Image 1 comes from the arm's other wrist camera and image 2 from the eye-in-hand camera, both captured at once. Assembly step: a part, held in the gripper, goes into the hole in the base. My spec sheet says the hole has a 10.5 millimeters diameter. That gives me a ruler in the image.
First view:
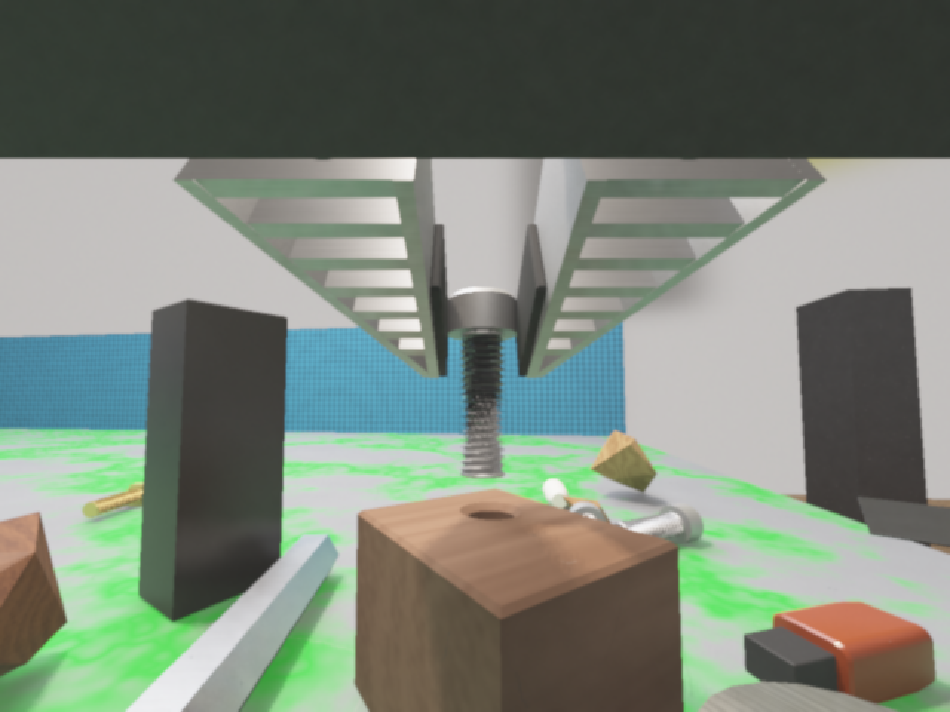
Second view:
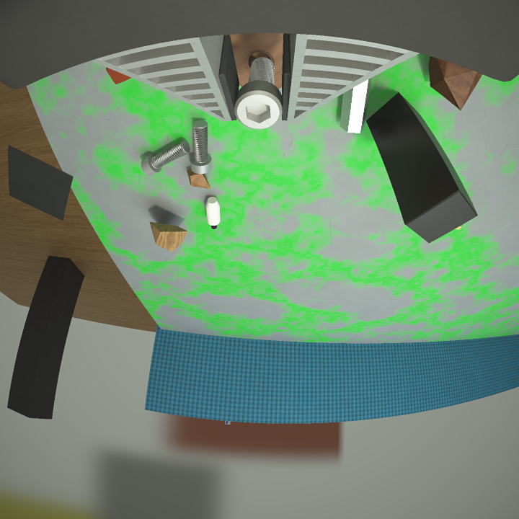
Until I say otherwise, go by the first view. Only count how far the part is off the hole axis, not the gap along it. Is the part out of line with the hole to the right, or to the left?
left
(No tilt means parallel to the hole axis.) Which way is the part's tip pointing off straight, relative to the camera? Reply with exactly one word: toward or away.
toward
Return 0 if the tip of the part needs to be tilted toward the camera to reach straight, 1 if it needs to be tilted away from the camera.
1
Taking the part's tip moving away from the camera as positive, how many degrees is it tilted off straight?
-3.0°
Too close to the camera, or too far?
Too close.
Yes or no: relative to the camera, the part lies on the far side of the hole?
No
